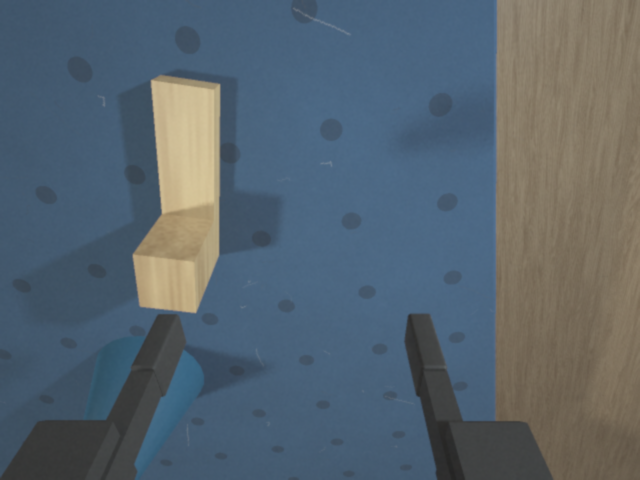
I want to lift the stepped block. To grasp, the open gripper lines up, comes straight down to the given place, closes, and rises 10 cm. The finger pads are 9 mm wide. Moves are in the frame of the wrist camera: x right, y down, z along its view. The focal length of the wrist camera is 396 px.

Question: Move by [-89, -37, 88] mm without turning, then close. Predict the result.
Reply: A finger hits the stepped block on the way in.
